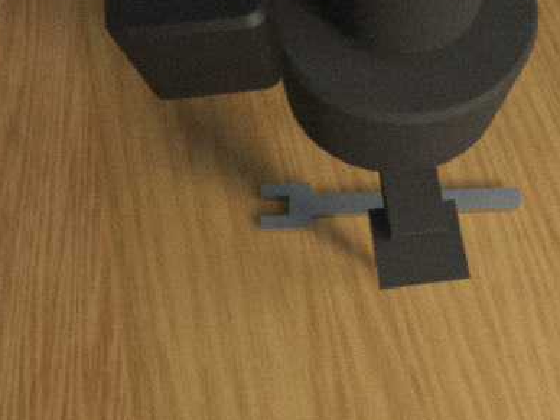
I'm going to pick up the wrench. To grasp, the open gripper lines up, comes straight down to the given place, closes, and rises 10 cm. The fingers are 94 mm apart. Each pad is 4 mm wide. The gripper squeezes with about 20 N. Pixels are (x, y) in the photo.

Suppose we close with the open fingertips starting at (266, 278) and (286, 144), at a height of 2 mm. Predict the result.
It's held firmly, and lifts cleanly.
